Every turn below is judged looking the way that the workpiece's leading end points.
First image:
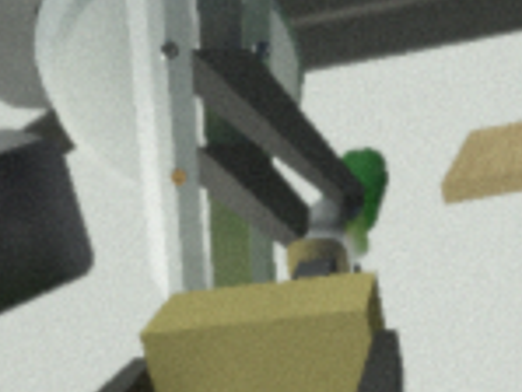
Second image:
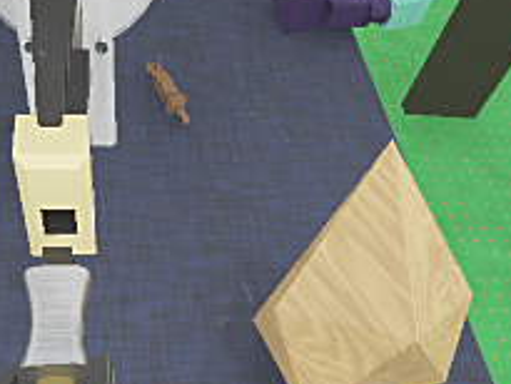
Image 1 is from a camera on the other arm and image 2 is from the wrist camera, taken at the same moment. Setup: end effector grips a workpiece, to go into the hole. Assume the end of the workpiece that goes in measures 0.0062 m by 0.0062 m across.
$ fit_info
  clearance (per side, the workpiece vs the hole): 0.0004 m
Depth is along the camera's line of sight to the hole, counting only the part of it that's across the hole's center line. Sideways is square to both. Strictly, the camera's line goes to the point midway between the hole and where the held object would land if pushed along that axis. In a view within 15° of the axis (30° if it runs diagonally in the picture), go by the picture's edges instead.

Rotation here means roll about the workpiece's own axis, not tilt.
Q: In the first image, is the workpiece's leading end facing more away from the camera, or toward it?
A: toward
